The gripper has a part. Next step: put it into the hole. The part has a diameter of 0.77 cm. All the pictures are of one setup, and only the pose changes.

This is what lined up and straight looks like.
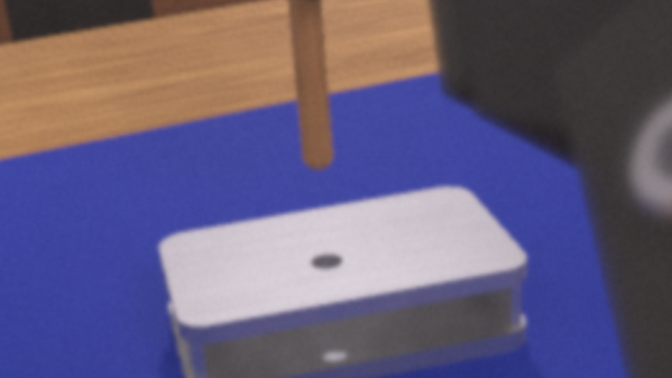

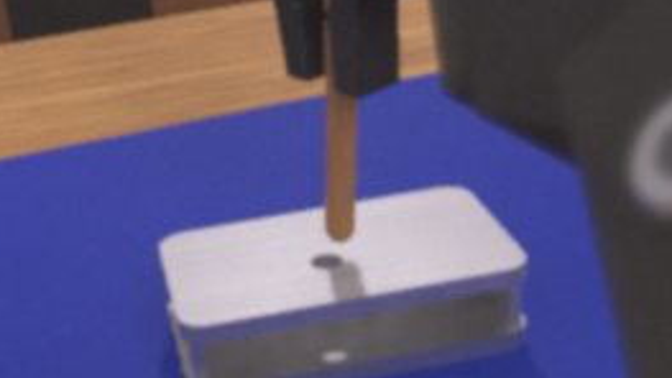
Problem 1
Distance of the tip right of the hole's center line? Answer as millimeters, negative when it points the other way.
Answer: 3.8
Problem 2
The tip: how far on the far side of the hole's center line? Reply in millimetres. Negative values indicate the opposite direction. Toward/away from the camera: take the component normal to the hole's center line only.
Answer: 3.1
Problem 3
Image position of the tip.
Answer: [339, 240]
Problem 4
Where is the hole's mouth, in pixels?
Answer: [326, 261]

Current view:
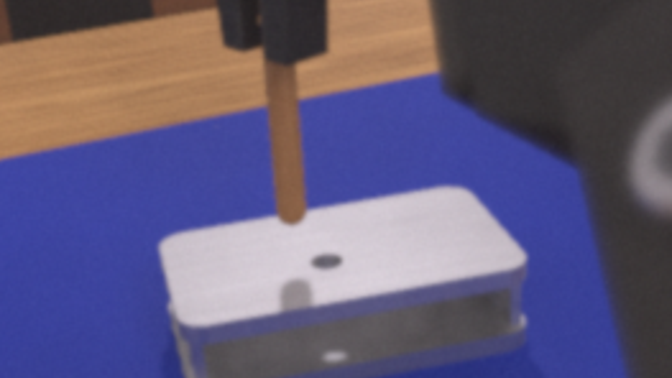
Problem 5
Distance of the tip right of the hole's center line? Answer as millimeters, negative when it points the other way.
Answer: -7.9
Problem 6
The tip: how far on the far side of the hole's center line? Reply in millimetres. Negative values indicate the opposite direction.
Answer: 1.6
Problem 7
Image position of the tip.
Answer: [292, 223]
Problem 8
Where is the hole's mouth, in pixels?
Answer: [326, 261]

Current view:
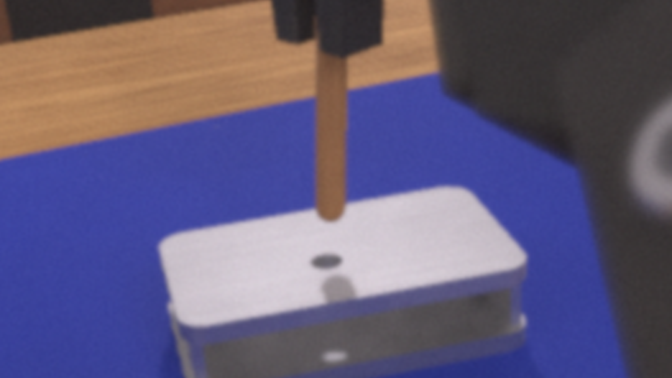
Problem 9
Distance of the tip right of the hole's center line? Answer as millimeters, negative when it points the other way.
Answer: 1.8
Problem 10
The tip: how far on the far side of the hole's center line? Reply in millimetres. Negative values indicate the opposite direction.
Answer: 1.4
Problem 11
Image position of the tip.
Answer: [330, 221]
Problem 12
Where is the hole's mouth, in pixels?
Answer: [326, 261]

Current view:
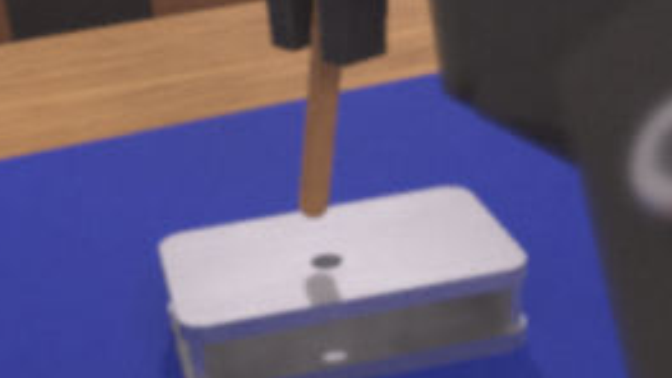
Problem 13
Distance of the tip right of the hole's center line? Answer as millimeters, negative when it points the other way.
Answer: -2.6
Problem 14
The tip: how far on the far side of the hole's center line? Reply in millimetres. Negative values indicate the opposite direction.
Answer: 4.0
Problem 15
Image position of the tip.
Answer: [312, 216]
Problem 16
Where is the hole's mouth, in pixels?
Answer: [326, 261]

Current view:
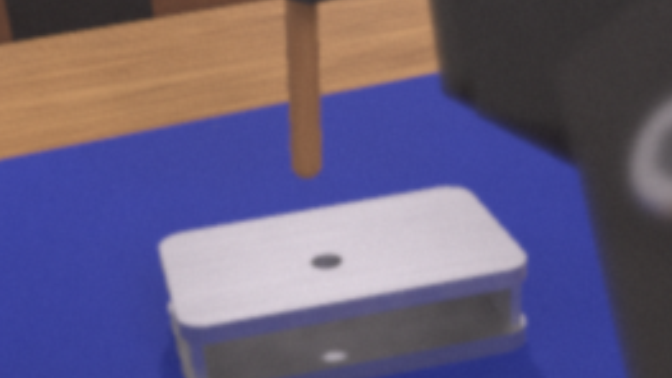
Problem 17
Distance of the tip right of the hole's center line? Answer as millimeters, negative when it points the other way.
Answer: -3.1
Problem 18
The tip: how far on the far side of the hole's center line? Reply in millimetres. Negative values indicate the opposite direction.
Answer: -1.2
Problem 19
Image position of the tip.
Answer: [307, 177]
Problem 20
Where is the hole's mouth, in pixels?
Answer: [326, 261]
